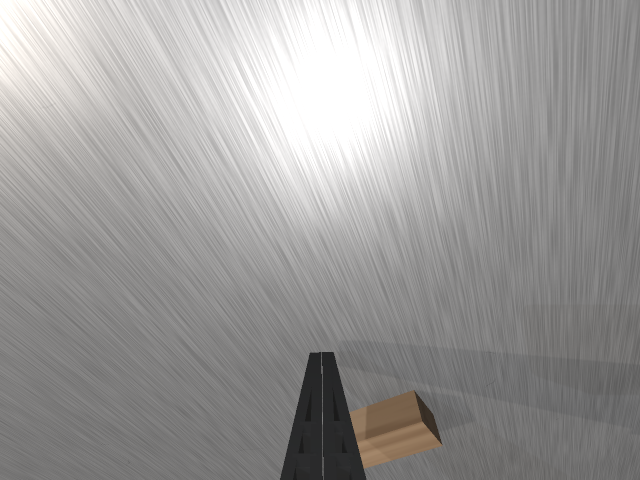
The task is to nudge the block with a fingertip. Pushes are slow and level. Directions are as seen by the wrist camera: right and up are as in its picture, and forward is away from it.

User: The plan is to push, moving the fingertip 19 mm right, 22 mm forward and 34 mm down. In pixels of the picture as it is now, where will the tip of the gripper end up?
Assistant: (367, 429)

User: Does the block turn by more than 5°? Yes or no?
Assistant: Yes

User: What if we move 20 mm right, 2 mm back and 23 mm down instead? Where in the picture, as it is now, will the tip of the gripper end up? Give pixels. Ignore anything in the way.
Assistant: (380, 436)
